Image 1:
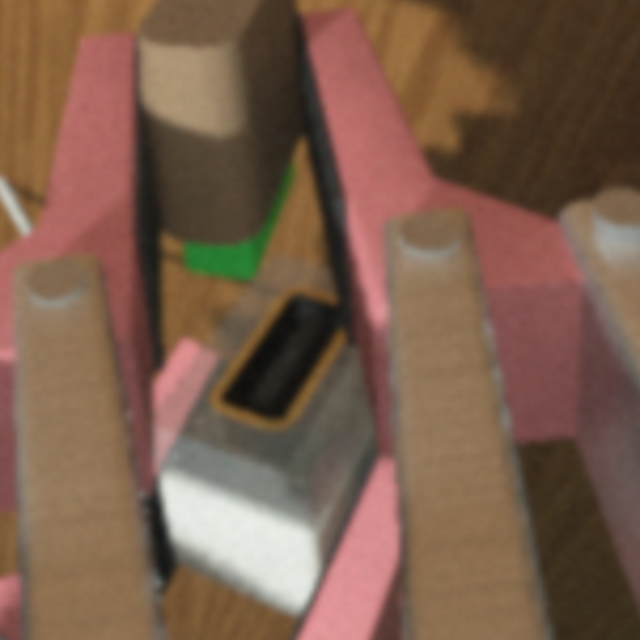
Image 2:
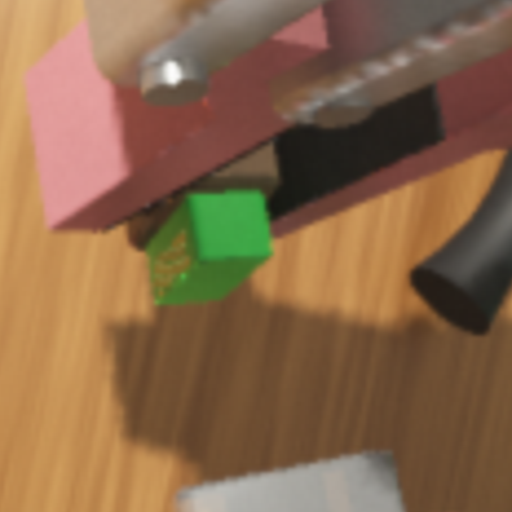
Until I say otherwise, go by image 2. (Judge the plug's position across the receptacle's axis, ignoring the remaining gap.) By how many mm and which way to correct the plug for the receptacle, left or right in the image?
2.0 mm right
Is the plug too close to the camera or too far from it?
Too close
